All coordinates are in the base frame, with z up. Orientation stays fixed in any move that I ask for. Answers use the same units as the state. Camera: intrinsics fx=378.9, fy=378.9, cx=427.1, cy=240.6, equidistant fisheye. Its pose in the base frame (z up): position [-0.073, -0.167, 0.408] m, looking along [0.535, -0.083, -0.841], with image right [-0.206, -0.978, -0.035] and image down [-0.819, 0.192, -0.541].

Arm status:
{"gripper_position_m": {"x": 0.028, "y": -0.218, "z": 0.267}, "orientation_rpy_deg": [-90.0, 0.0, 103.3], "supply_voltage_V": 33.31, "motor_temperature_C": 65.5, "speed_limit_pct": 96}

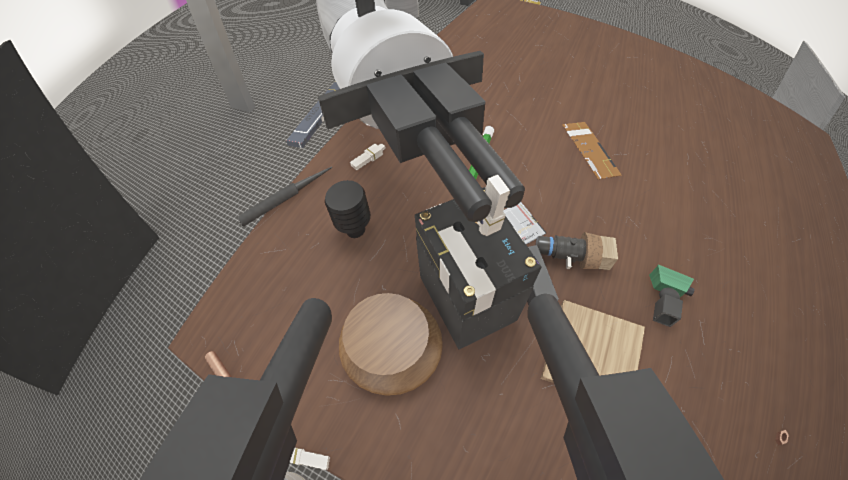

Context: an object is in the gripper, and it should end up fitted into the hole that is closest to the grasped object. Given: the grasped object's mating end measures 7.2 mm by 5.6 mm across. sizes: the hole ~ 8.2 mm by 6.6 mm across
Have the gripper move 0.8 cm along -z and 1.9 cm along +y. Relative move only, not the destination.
{"x": 0.000, "y": 0.019, "z": -0.008}
